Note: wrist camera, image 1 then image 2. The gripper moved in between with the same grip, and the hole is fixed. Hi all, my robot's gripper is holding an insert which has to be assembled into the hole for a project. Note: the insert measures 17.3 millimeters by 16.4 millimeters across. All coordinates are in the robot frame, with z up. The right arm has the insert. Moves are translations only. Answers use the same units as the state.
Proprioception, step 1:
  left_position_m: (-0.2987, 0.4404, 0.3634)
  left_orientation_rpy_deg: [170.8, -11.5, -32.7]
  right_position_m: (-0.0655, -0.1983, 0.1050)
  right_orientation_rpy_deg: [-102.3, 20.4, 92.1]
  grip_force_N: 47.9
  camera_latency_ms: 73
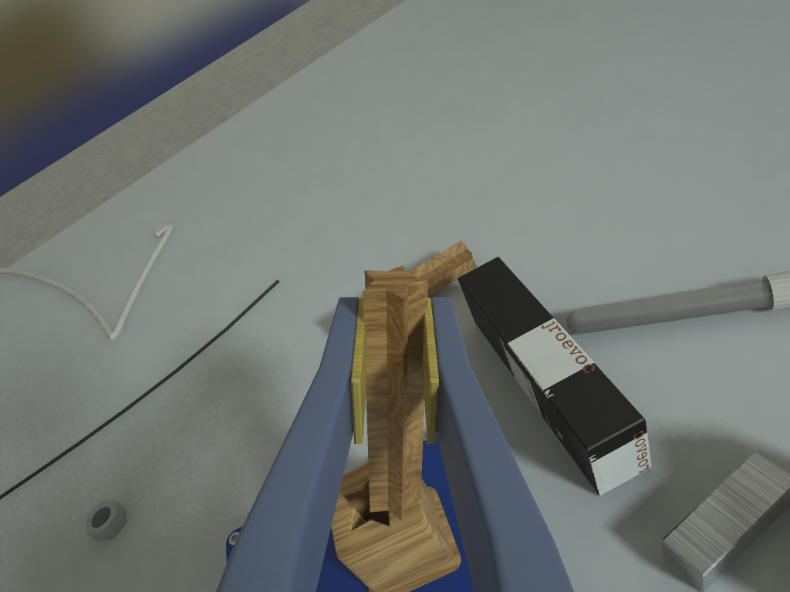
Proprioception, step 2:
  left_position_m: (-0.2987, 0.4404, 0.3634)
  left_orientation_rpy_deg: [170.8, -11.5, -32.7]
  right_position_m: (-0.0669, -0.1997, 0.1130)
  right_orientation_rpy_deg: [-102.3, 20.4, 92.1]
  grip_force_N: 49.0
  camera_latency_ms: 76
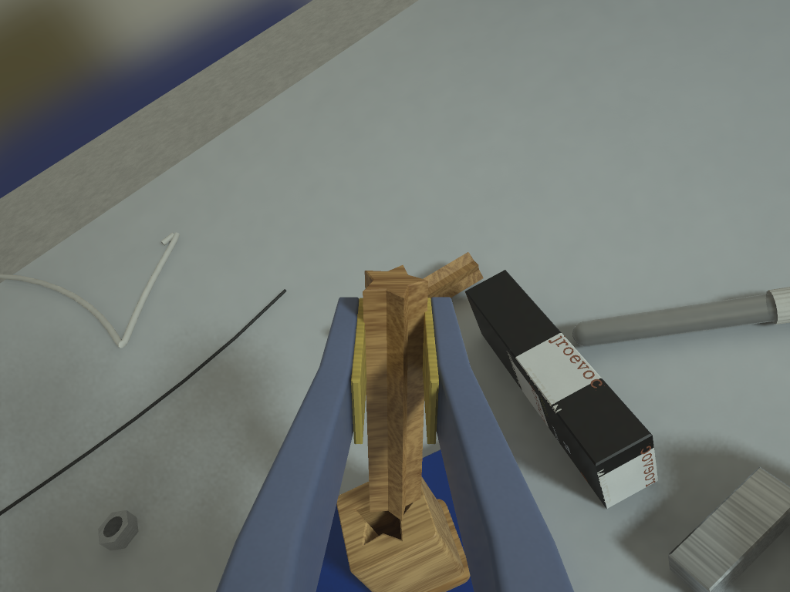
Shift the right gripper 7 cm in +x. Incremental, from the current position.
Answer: (0.0700, 0.0000, 0.0000)

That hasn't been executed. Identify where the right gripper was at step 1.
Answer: (-0.0655, -0.1983, 0.1050)
